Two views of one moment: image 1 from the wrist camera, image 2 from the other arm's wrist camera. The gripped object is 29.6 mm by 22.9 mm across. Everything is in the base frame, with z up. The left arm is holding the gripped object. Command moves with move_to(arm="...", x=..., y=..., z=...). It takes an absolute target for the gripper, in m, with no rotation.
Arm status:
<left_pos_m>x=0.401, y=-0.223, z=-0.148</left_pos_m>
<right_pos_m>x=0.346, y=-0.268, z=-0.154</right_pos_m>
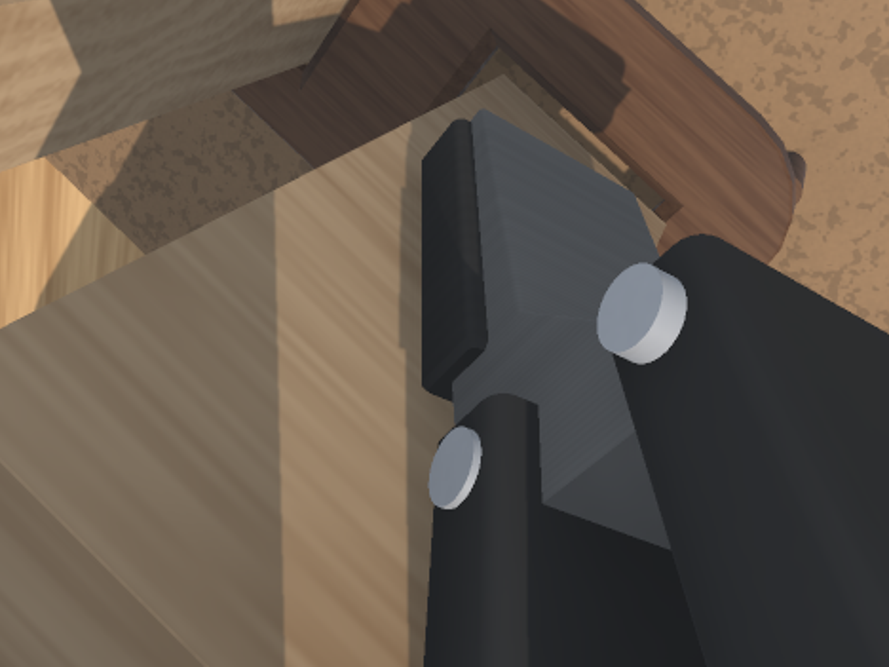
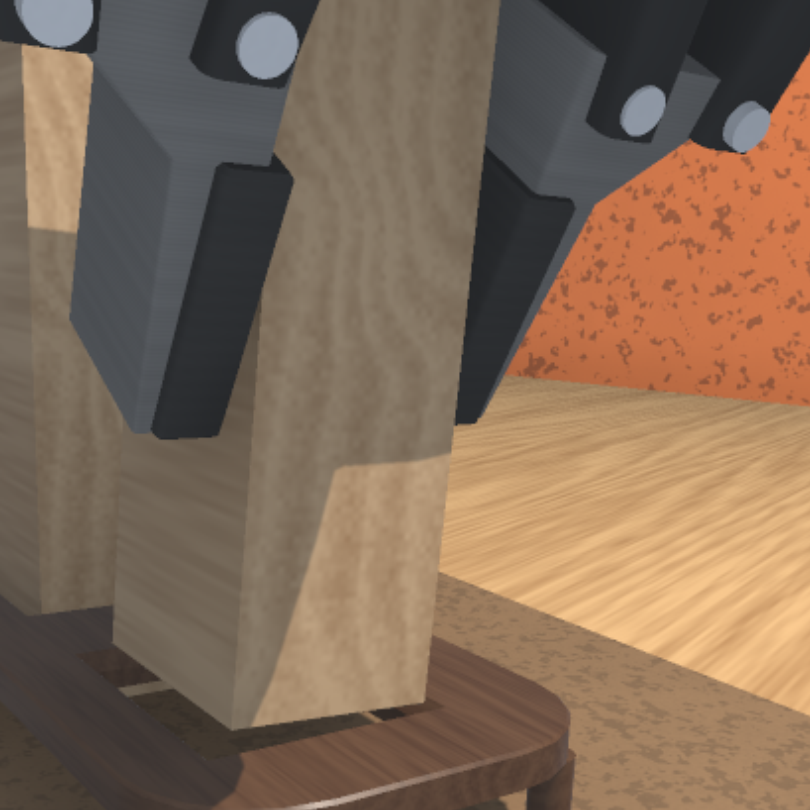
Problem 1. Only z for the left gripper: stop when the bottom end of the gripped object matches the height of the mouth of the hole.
move_to(arm="left", x=0.401, y=-0.223, z=-0.150)
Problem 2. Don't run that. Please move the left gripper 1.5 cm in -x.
move_to(arm="left", x=0.386, y=-0.223, z=-0.148)
